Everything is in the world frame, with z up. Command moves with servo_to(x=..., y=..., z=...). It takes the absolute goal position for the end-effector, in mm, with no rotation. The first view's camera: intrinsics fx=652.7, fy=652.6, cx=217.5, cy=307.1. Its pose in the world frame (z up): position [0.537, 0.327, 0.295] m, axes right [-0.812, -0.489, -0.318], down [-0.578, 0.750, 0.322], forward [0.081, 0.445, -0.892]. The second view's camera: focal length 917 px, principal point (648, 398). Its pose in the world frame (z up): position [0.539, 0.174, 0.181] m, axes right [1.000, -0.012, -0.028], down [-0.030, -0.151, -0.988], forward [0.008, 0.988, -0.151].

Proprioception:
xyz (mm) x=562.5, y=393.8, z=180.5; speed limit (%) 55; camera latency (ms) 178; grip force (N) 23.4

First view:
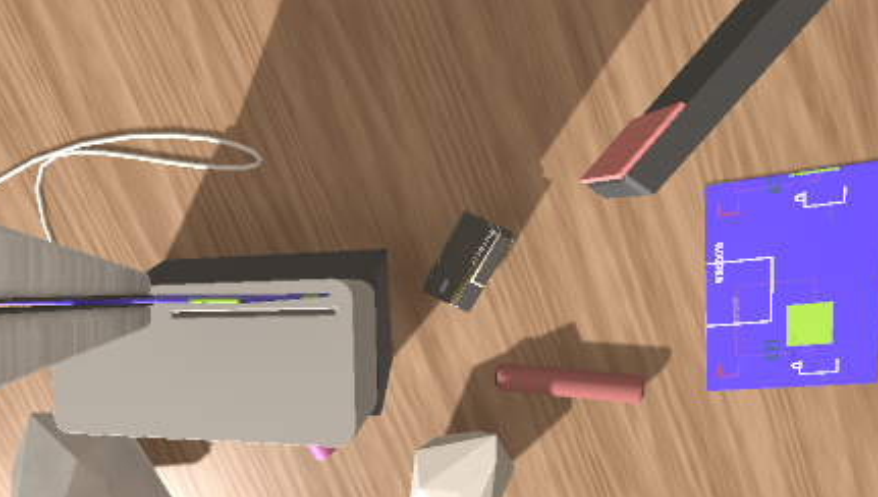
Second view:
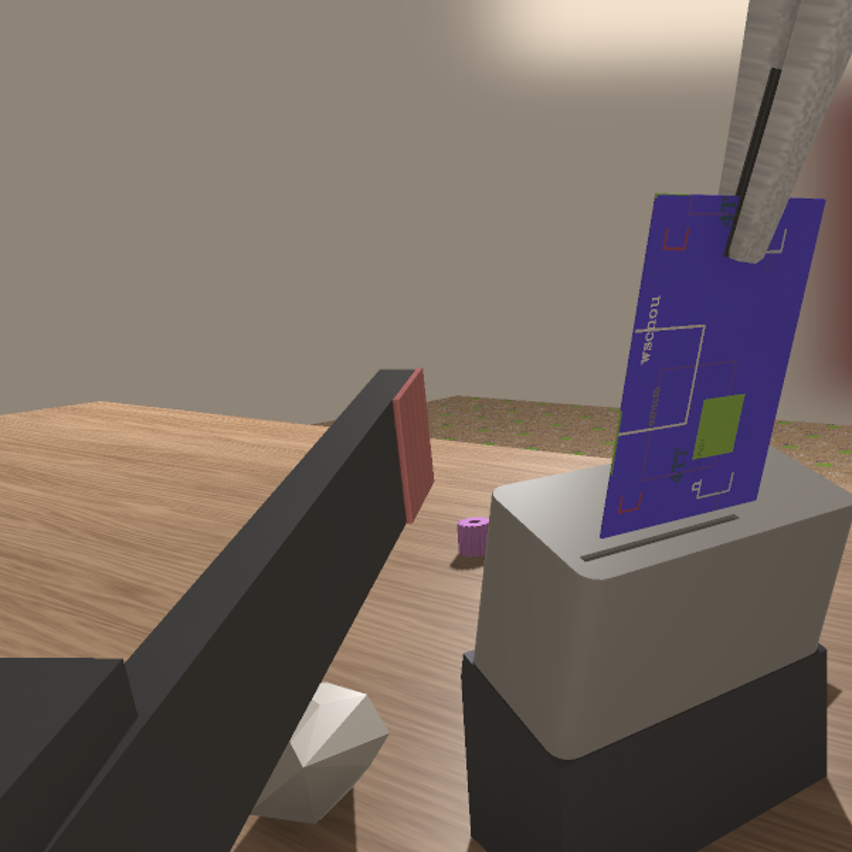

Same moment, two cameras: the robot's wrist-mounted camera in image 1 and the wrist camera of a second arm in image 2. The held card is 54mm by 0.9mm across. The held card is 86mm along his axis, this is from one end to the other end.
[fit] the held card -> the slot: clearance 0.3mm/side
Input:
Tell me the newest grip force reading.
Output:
23.4 N
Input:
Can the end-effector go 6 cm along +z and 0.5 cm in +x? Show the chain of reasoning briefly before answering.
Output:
Now at x=562.5, y=393.8, z=180.5
Move by x=5.0, y=0.0, z=60.0
x: 562.5 + 5.0 = 567.5
y: 393.8 + 0.0 = 393.8
z: 180.5 + 60.0 = 240.5
=> servo_to(x=567.5, y=393.8, z=240.5)
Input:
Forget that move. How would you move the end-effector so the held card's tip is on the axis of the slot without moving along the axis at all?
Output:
servo_to(x=559.4, y=398.4, z=182.2)
